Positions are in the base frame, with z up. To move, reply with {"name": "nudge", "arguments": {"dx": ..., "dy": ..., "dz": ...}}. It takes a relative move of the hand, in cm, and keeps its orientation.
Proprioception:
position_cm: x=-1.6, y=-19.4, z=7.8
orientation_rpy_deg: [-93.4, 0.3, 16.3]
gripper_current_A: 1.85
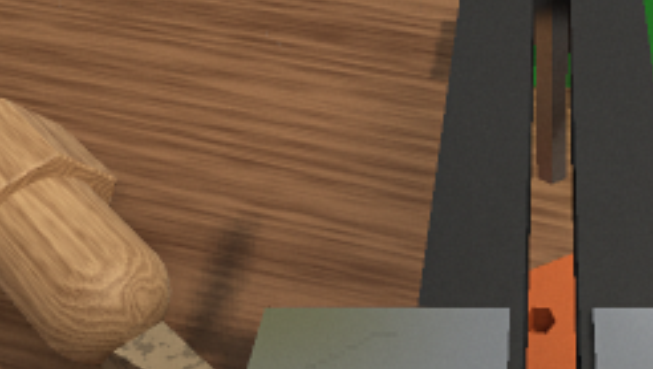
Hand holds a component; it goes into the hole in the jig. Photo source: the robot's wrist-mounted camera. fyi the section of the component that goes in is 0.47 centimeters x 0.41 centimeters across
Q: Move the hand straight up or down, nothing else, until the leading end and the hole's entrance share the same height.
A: {"name": "nudge", "arguments": {"dx": 0.0, "dy": 0.0, "dz": -3.4}}
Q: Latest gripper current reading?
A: 1.85 A
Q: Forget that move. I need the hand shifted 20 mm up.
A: {"name": "nudge", "arguments": {"dx": 0.0, "dy": 0.0, "dz": 2.0}}
